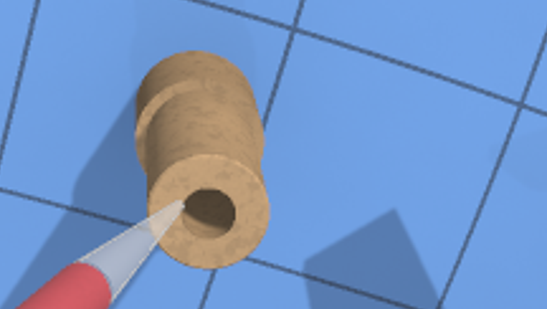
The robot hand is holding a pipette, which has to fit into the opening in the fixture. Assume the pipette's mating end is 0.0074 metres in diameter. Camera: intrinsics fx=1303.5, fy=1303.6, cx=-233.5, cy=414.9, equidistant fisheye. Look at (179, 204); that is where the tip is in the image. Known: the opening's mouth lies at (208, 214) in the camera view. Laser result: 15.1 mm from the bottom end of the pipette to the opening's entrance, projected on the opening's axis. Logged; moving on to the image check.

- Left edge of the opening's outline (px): (181, 216)
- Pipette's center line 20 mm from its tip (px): (126, 252)
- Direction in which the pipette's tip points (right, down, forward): [0.61, -0.45, 0.65]
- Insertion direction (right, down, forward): [0.25, -0.53, 0.81]
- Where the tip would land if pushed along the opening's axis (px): (177, 167)

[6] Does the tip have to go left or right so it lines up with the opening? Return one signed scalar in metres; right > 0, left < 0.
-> 0.004

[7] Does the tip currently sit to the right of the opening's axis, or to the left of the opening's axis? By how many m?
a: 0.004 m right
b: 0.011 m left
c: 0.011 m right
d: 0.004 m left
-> d

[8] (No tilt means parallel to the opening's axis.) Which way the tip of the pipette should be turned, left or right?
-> It should be turned to the left.

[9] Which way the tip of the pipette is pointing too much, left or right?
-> It points too much to the right.

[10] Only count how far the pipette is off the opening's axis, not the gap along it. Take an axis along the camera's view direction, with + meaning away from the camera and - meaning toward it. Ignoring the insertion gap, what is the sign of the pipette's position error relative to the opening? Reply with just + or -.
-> -
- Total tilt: 23°
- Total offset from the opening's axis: 0.009 m
